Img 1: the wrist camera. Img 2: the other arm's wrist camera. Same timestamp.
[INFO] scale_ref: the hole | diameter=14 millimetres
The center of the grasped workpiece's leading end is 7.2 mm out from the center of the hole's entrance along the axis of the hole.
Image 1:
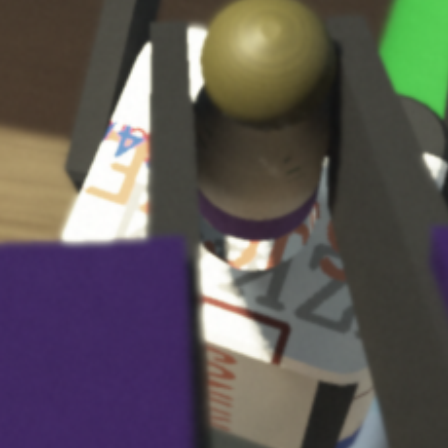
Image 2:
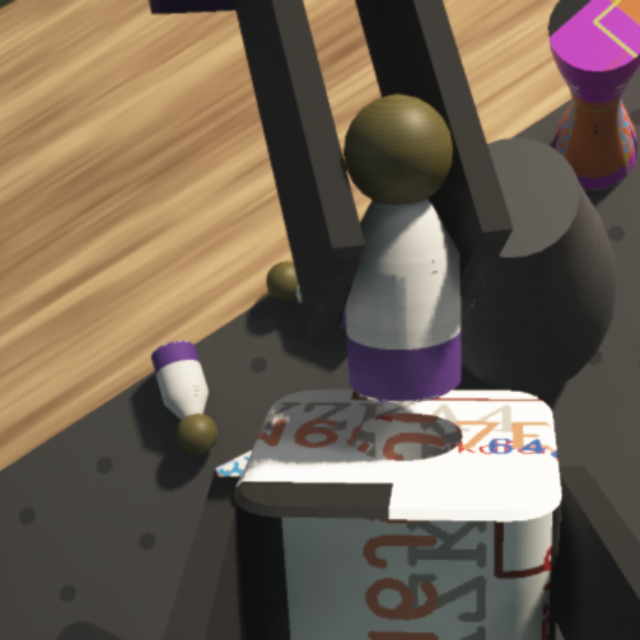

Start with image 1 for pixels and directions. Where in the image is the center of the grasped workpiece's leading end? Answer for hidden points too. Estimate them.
[254, 182]
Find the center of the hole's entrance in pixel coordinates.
[251, 207]
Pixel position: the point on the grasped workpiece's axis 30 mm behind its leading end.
[268, 52]
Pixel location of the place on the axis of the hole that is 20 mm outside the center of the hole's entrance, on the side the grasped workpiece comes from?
[258, 132]
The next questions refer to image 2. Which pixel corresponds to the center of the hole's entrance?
[406, 436]
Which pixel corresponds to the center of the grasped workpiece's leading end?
[405, 382]
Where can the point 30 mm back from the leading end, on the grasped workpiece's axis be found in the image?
[397, 133]
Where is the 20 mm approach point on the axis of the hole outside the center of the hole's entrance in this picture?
[402, 281]
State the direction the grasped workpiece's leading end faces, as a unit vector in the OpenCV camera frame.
[0.03, 0.91, 0.41]
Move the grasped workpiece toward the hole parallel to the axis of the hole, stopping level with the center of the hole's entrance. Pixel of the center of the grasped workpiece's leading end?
[406, 436]
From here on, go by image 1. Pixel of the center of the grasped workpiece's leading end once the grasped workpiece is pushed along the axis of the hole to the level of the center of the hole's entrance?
[252, 207]
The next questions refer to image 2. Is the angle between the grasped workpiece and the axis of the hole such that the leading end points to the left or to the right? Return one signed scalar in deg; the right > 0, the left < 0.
0
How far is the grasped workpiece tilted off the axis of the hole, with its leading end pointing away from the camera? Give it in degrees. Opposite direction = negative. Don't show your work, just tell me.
0
